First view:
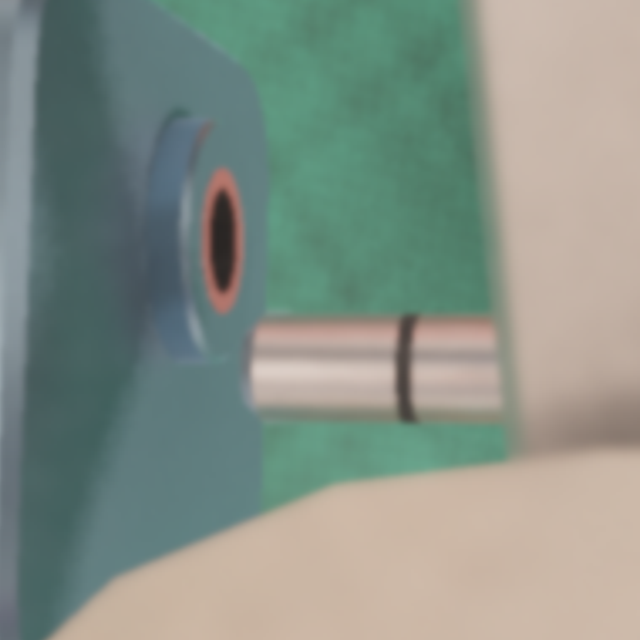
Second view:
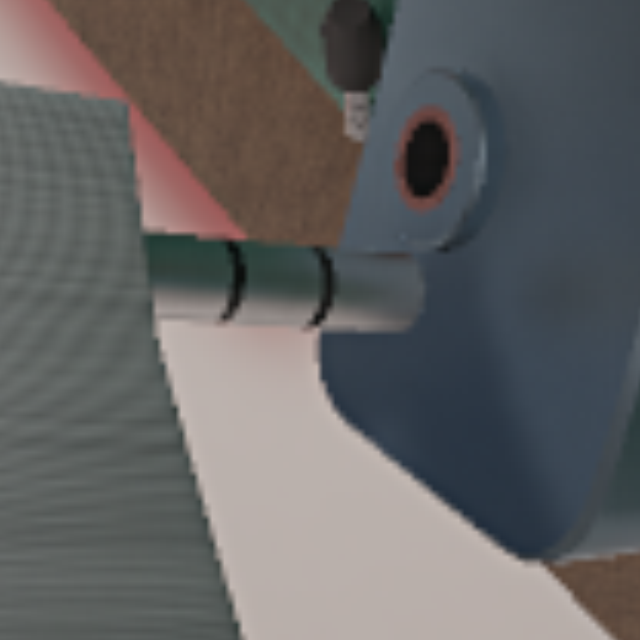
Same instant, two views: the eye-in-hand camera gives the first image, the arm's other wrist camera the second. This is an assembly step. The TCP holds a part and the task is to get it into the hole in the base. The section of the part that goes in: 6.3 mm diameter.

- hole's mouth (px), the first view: (222, 240)
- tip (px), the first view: (250, 366)
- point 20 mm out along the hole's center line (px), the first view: (540, 239)
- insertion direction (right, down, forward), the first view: [-1.00, 0.00, 0.05]
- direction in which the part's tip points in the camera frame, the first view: [-1.00, -0.01, 0.04]
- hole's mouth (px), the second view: (426, 158)
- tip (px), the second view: (409, 292)
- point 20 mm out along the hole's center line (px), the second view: (214, 134)
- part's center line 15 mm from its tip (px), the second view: (241, 282)
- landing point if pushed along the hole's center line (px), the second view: (454, 294)
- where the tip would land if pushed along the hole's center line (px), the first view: (175, 367)
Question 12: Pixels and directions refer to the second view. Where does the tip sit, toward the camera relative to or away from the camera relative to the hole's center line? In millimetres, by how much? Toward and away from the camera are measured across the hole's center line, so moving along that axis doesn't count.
5.7 mm toward
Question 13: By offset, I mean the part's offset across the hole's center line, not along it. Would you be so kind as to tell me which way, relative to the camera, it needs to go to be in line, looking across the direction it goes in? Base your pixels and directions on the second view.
Away from the camera
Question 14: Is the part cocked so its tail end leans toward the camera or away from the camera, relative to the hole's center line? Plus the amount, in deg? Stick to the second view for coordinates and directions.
1 degree toward
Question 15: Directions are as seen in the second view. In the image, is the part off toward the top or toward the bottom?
Bottom
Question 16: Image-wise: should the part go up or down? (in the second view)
Up
